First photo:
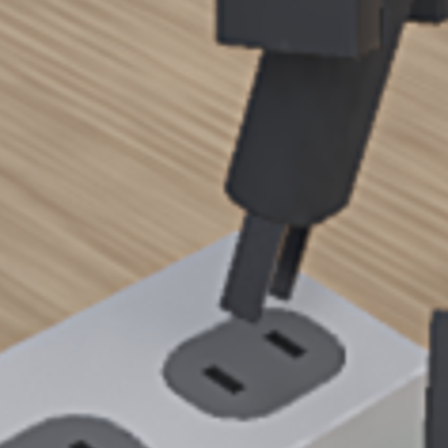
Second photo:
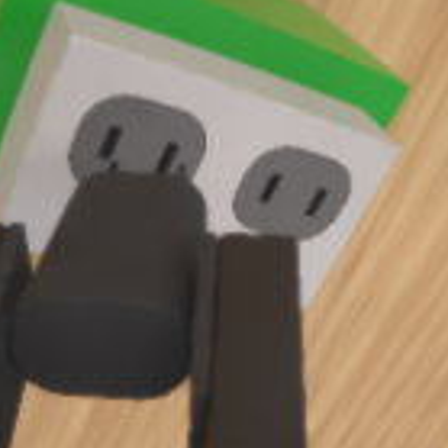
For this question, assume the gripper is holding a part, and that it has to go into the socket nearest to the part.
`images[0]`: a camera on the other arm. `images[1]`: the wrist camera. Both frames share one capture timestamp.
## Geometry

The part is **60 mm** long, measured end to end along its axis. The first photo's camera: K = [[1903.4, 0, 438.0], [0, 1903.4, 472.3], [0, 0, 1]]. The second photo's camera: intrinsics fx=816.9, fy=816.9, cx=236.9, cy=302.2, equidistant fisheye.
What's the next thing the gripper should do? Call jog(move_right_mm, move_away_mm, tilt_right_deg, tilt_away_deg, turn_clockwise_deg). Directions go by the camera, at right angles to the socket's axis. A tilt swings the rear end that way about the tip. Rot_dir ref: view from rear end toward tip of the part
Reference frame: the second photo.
jog(0.3, 0.1, 15, 16, 23)
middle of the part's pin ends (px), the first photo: (254, 305)
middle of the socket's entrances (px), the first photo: (254, 361)
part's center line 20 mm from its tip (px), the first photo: (291, 182)
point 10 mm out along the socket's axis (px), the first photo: (254, 309)
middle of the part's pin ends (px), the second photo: (149, 176)
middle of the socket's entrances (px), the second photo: (138, 151)
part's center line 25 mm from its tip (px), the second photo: (132, 232)
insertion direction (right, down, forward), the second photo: [-0.32, -0.60, 0.73]
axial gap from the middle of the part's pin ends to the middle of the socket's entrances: 0.0105 m
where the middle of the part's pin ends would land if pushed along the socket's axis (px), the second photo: (137, 151)
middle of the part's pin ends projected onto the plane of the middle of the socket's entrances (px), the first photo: (255, 360)

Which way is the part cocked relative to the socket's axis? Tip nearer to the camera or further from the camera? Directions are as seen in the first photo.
nearer
